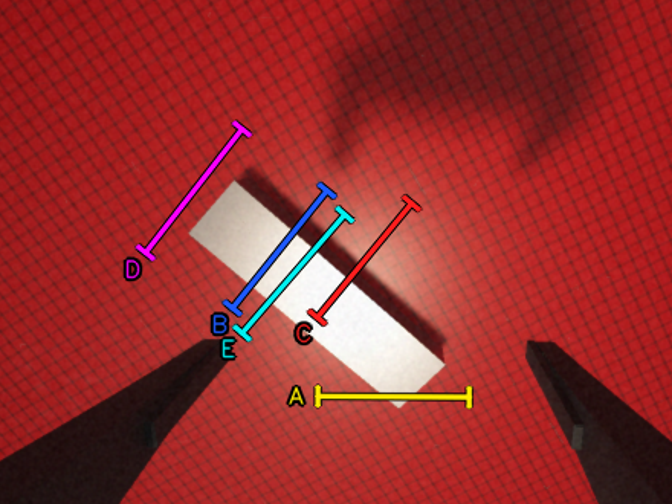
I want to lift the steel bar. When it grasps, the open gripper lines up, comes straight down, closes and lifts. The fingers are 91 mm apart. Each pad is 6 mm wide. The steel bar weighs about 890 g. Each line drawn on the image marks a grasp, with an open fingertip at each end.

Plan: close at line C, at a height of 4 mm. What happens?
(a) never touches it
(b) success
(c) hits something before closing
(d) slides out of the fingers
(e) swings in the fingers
c
